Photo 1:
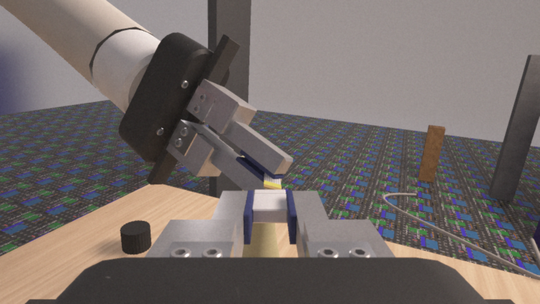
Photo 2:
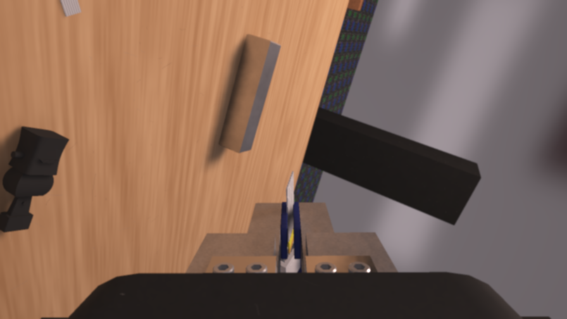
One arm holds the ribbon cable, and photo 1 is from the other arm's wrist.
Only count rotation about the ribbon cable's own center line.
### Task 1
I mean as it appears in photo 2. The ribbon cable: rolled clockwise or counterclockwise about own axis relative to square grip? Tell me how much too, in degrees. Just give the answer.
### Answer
15° clockwise

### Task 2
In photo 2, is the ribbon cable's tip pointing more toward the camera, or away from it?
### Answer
away

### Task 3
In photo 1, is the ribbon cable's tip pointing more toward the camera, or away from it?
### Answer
toward

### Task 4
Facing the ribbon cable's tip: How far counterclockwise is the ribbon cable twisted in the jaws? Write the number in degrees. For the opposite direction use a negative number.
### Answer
15
